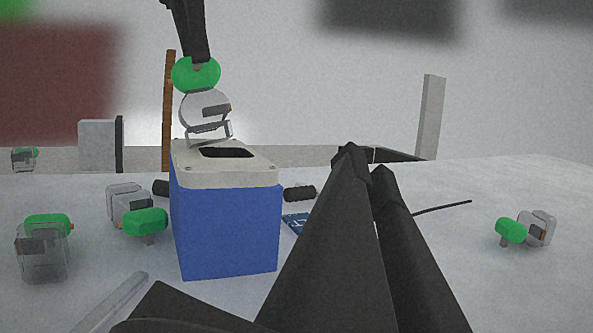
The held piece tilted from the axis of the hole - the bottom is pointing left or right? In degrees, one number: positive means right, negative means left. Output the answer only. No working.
15
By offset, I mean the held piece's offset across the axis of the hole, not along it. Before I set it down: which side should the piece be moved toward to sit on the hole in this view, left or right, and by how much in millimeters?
Right, 11.8 millimeters
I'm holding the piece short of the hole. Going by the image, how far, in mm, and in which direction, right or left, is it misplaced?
11.8 mm, left
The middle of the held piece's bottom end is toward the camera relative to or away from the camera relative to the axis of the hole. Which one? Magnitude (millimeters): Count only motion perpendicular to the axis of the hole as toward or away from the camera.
Unclear from this view: probably between 8.0 mm toward and 7.0 mm away. A closer look or another angle would help.
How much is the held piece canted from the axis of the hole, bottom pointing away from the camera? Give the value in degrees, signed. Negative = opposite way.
-15
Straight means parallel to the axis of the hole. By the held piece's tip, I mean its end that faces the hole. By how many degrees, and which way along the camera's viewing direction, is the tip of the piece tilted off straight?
15° toward the camera
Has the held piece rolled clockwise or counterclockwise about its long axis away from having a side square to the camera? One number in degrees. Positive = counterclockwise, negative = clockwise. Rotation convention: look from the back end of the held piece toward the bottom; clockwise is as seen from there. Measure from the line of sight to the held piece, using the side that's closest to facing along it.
11
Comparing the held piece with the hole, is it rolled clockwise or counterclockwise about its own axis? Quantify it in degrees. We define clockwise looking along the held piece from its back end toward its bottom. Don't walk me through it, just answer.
1° counterclockwise
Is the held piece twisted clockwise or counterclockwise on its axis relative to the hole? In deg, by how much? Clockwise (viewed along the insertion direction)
1° counterclockwise
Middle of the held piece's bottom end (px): (209,142)
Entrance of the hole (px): (225,152)
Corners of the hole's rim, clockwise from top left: (198,147), (242,147), (255,157), (205,157)
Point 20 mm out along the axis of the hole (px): (226,125)
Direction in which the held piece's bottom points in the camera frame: [0.23, 0.97, -0.01]
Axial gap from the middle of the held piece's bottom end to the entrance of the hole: 7.1 mm
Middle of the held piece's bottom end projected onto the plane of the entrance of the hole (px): (209,152)
